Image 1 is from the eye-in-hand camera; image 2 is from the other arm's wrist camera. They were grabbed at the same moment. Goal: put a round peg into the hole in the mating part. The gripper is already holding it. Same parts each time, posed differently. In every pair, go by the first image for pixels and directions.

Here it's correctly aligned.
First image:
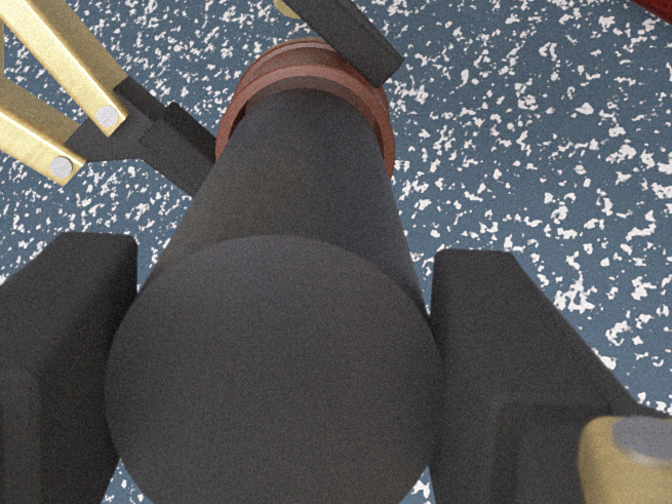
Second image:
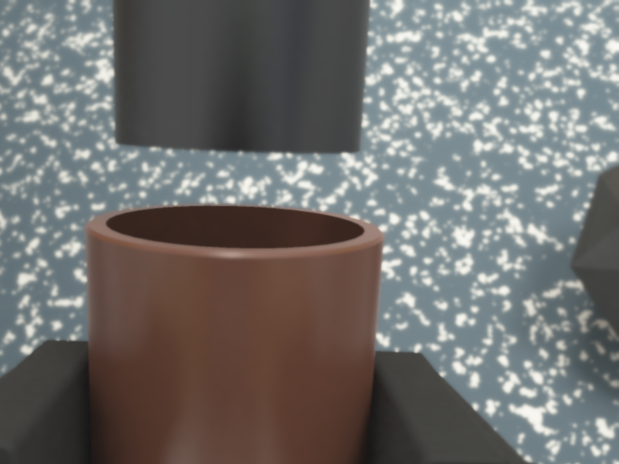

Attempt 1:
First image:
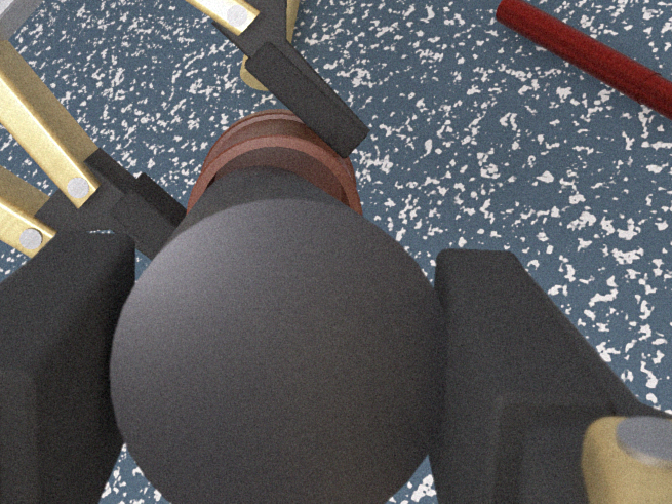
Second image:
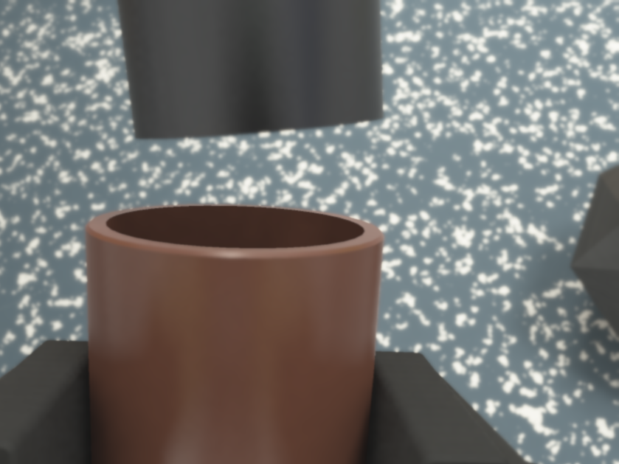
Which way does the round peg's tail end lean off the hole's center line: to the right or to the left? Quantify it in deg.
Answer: right, 3 degrees
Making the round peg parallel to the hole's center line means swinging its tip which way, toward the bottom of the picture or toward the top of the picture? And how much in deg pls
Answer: up, 6 degrees

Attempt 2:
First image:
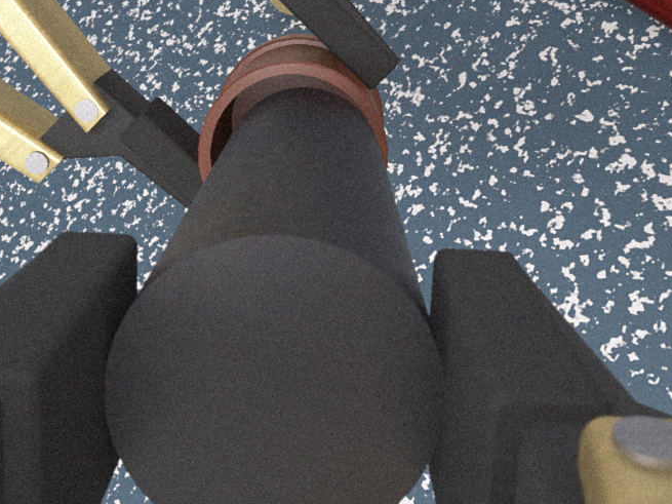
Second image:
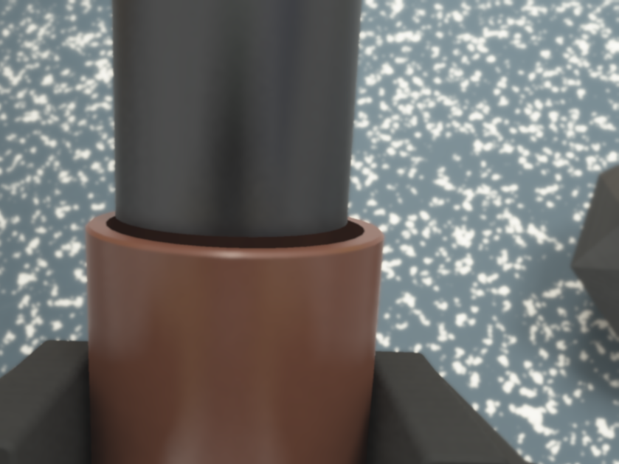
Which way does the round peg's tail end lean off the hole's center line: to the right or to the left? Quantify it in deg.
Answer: 0 degrees
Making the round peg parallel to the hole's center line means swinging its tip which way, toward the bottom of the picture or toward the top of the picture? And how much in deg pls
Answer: 0 degrees

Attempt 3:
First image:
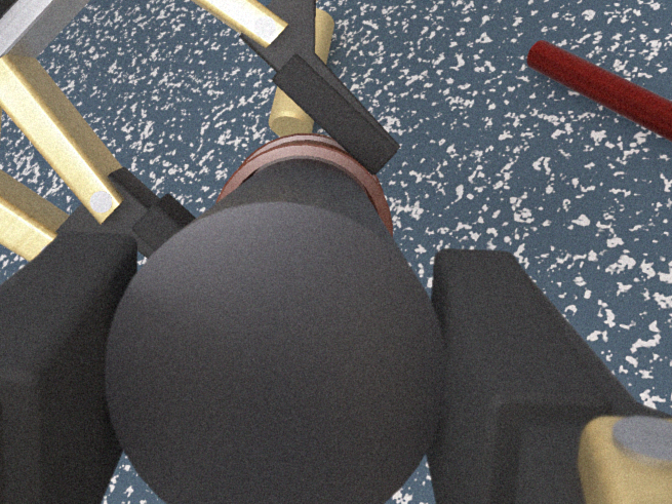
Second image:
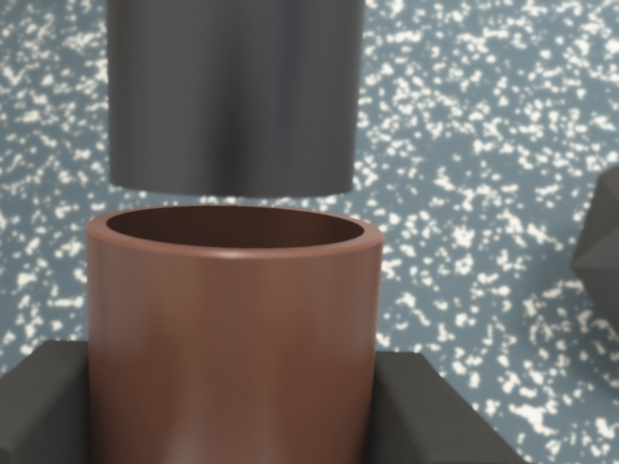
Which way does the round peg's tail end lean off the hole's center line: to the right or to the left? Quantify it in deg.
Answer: 0 degrees
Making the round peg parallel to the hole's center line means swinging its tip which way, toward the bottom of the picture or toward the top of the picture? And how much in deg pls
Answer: 0 degrees

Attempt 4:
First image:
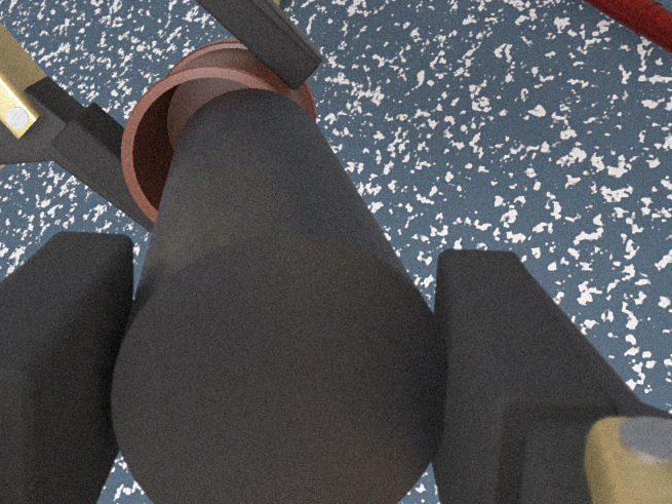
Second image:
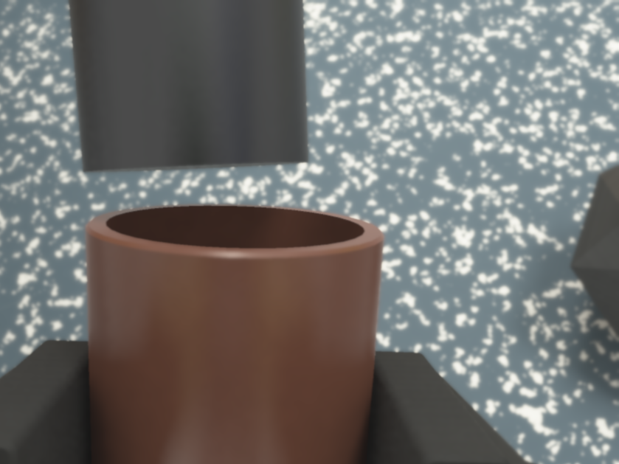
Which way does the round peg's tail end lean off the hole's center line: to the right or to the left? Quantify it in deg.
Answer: right, 7 degrees
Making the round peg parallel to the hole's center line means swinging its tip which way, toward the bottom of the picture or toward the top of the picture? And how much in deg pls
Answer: 0 degrees
